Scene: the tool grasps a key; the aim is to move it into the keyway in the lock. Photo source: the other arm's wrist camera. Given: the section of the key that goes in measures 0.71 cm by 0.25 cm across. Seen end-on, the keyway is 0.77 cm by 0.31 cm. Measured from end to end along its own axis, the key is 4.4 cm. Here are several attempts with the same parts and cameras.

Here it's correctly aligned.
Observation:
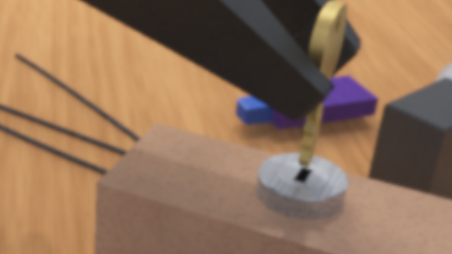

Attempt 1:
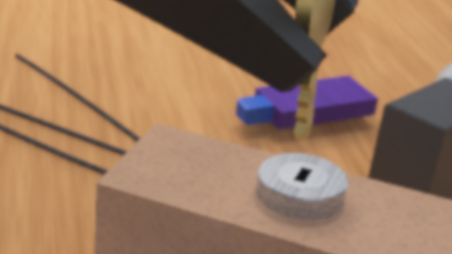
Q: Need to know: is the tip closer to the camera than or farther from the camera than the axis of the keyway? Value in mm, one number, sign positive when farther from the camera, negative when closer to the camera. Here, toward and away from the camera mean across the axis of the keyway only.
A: -11.8
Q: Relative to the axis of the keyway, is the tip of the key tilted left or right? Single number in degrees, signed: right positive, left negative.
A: 3
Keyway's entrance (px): [303, 175]

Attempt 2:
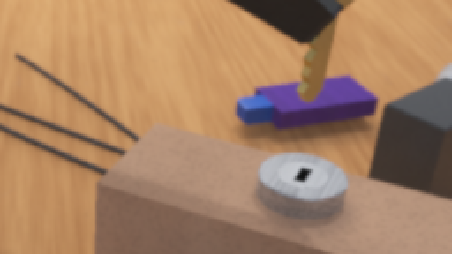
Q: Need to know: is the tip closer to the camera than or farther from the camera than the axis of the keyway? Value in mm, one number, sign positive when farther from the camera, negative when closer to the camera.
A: 0.5
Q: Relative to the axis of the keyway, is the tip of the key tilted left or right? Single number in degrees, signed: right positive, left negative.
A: -2
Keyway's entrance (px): [303, 175]

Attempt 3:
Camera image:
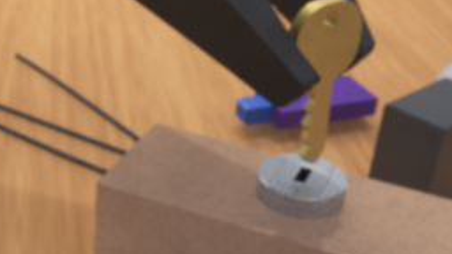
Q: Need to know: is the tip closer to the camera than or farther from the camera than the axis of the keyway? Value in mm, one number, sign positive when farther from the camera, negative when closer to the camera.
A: 1.1
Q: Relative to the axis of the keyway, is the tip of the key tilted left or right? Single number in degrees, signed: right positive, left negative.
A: 3
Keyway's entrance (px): [303, 175]

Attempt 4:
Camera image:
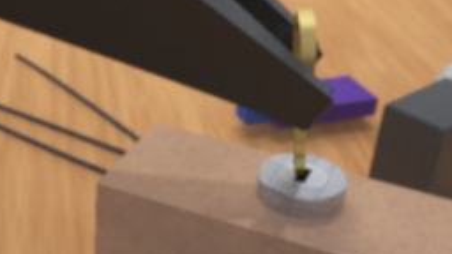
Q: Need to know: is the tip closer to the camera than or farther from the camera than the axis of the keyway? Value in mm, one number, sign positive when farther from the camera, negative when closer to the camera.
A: 0.4
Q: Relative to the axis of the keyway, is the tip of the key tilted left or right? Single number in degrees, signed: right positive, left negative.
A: 6
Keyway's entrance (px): [303, 175]

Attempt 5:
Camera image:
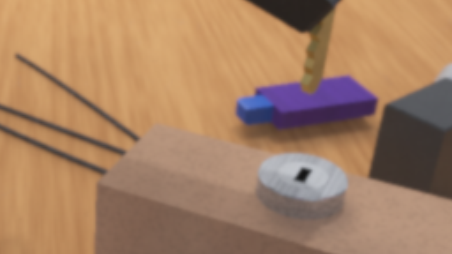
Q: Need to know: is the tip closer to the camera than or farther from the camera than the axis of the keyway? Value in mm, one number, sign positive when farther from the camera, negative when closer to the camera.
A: 4.7
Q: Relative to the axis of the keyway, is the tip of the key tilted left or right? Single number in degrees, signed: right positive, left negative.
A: -1
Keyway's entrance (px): [303, 175]

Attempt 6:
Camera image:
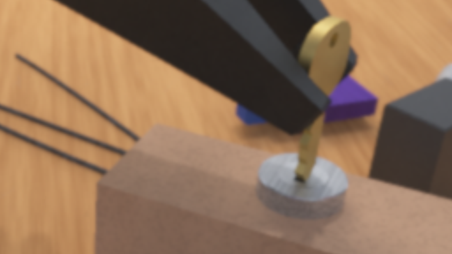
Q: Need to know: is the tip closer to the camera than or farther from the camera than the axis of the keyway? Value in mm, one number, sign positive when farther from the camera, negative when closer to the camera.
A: -1.8
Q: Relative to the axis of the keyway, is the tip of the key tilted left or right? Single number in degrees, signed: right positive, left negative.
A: 0
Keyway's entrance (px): [303, 175]

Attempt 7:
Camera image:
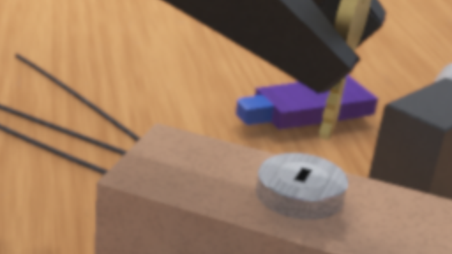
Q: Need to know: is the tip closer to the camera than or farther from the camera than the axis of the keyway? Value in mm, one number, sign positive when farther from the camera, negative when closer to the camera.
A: 3.3
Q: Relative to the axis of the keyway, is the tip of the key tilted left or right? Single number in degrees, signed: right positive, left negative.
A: -1
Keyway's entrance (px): [303, 175]
